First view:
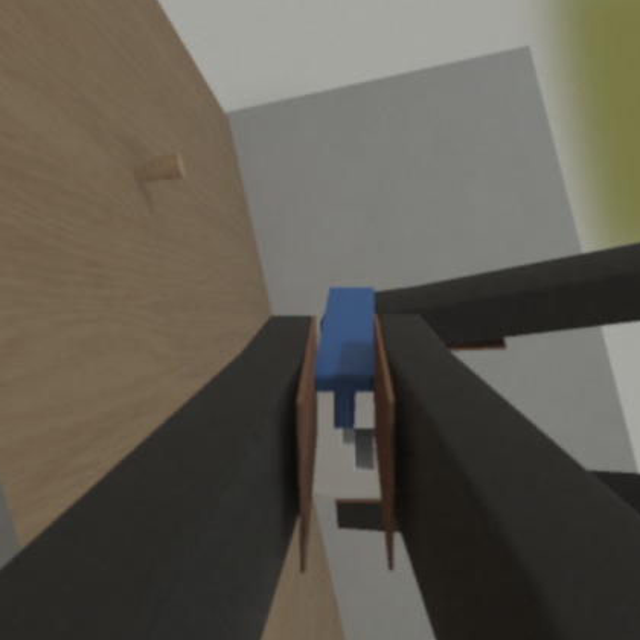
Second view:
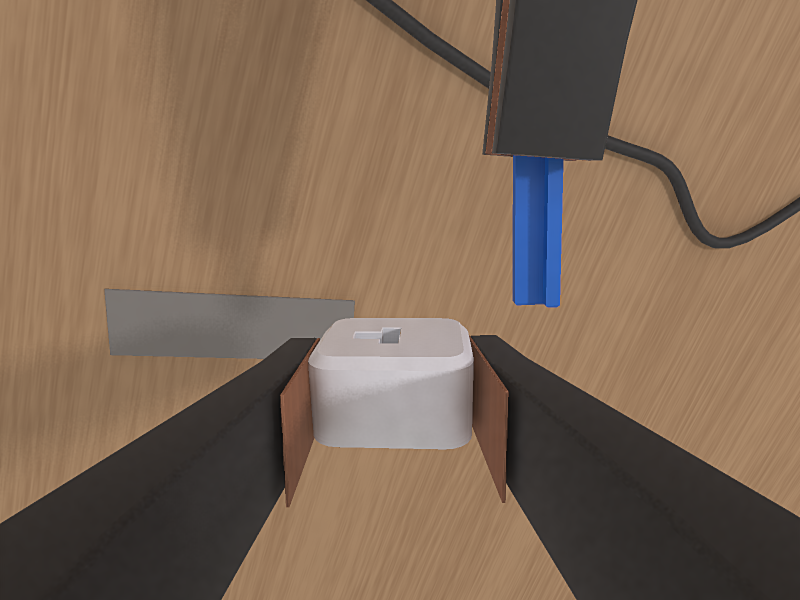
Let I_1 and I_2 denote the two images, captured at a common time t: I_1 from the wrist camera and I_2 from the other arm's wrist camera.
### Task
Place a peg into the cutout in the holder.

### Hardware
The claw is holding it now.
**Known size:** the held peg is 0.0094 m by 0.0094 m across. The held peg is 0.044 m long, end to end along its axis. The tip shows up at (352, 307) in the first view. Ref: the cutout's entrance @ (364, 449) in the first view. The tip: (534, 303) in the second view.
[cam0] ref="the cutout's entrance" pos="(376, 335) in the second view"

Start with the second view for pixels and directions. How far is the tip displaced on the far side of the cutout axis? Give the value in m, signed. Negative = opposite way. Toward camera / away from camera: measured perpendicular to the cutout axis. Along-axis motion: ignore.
0.0051
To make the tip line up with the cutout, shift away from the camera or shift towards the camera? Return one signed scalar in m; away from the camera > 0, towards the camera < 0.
-0.0051
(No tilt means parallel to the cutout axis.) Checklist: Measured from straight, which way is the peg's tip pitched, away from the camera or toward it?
The tip is pitched 2° toward the camera.
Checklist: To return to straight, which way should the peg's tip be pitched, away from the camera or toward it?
The tip should be pitched 2° away from the camera.
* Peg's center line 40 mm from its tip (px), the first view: (344, 392)
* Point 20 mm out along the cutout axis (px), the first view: (367, 497)
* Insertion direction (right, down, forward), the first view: [-0.03, -0.24, 0.97]
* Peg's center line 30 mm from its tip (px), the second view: (535, 171)
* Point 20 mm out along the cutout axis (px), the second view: (373, 251)
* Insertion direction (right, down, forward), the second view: [0.02, 0.96, 0.27]
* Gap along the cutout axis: 0.0068 m
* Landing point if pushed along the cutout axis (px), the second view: (532, 330)
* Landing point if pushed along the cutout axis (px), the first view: (351, 298)
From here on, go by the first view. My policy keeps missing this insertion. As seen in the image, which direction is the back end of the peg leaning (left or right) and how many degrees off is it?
Left, 2 degrees
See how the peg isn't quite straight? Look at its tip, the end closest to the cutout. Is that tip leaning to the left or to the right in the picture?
Right
